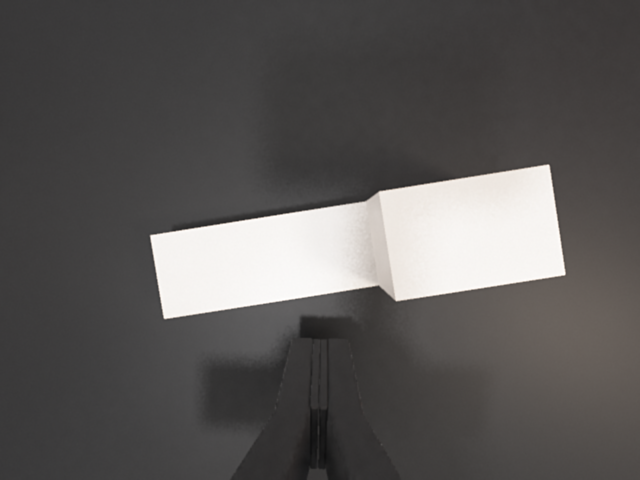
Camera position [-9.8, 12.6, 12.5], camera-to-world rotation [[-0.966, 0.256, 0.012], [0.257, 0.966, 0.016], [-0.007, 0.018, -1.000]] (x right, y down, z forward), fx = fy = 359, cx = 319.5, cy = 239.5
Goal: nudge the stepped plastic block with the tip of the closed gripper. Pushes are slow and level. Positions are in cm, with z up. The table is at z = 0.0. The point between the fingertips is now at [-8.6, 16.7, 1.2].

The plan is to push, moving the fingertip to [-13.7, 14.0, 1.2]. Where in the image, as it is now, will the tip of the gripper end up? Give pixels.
[453, 244]

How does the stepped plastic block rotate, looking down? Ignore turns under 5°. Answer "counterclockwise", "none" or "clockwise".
counterclockwise
